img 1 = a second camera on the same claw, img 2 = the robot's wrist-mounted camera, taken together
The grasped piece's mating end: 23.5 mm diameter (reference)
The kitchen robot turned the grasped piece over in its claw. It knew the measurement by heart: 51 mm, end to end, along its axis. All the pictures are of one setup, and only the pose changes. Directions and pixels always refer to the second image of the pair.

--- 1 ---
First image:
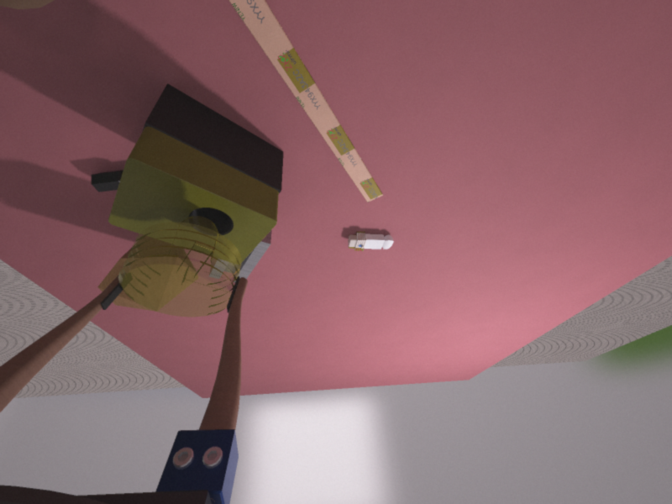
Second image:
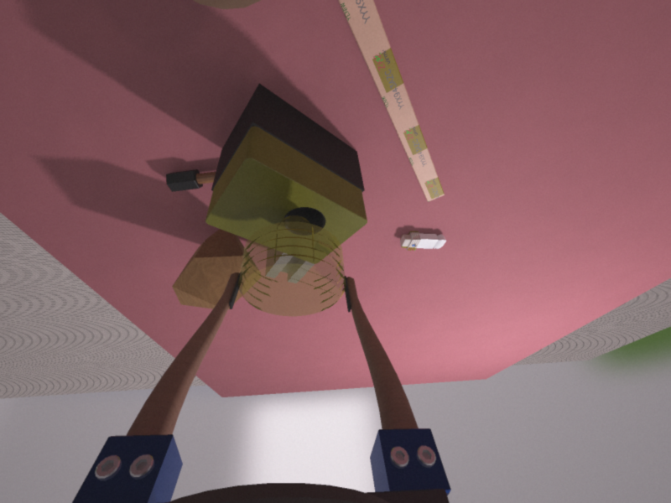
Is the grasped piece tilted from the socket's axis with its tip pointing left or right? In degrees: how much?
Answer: Right, 1°

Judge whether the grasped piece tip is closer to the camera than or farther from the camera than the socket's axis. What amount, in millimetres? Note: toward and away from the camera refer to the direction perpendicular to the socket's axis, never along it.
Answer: Closer, 0.2 mm

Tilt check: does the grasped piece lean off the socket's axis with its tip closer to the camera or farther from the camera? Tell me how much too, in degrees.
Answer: Farther, 3°
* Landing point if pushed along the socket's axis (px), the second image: [295, 221]

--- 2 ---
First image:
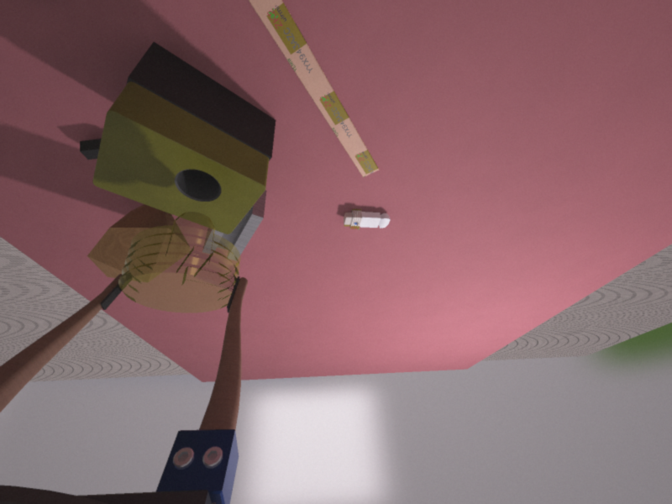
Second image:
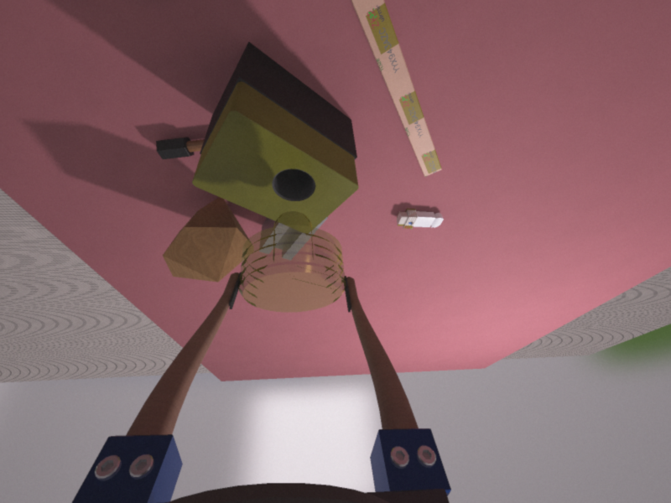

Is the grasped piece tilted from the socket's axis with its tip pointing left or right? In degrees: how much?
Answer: Left, 2°

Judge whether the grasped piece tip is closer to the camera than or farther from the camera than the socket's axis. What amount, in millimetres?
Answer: Farther, 10.7 mm

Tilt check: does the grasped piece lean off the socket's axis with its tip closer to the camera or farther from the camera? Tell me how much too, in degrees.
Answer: Closer, 3°
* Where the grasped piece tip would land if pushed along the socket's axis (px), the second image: [293, 198]

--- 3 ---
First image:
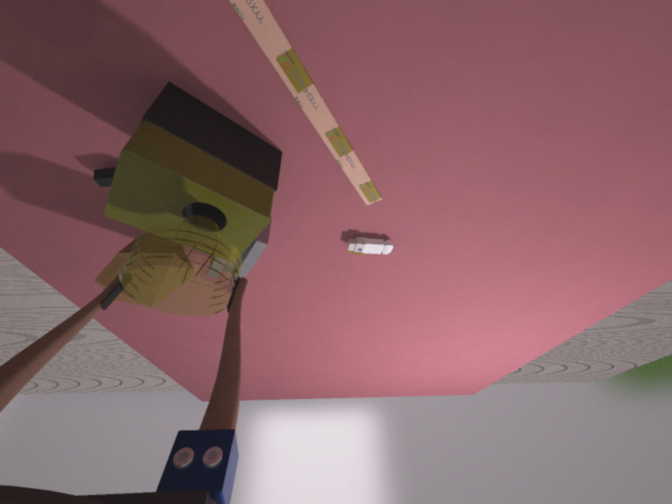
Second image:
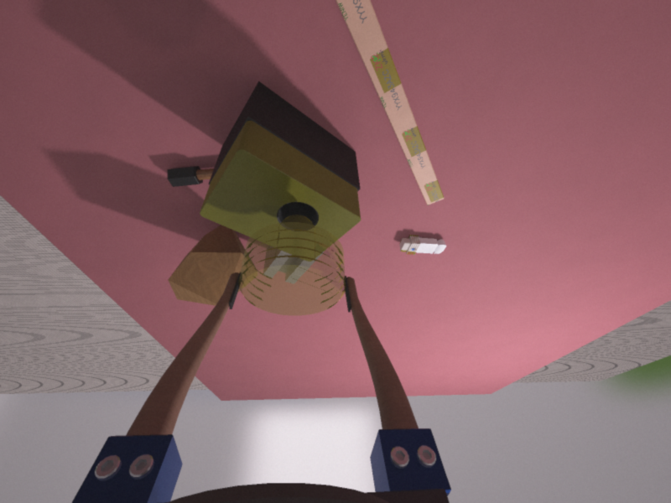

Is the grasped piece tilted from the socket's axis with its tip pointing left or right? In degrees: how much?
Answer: 0°

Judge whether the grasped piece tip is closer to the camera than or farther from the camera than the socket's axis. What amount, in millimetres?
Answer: 0.0 mm

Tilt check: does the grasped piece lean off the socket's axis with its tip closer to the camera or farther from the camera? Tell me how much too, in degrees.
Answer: 0°
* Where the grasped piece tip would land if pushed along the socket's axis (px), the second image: [297, 217]
